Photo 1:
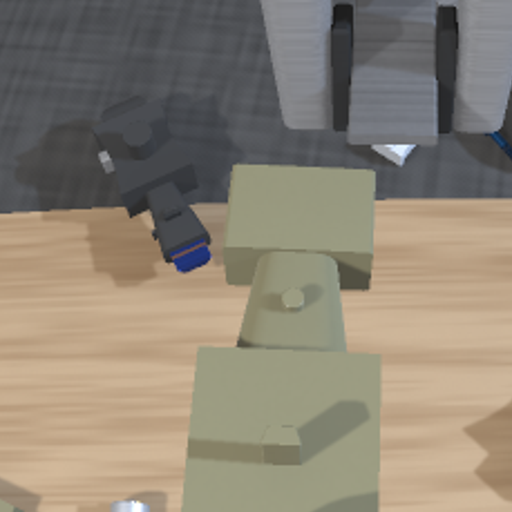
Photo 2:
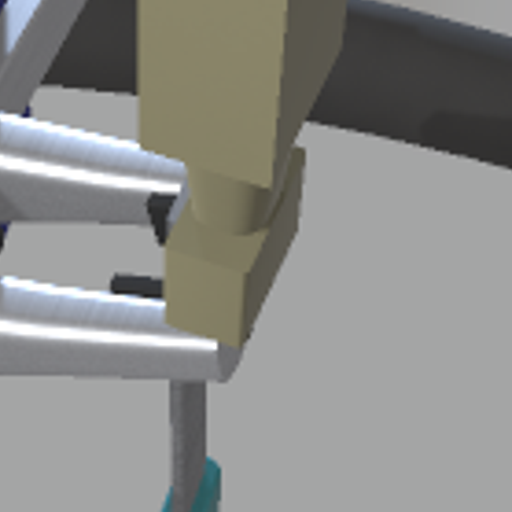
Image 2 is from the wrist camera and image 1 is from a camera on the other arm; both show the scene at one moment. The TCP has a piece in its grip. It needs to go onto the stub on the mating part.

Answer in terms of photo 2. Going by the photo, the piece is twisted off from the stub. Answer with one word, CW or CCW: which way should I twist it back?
CCW
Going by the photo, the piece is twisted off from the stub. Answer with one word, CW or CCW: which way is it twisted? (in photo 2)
CW
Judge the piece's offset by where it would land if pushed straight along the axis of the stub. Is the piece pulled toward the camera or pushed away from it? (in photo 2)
pulled
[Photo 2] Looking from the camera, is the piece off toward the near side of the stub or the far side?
Near side
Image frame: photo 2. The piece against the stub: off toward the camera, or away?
toward the camera
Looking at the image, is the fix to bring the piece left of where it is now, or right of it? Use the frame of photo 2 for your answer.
The fix is to bring it left.
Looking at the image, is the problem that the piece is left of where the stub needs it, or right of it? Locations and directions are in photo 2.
It's right of it.
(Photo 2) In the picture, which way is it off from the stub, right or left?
right
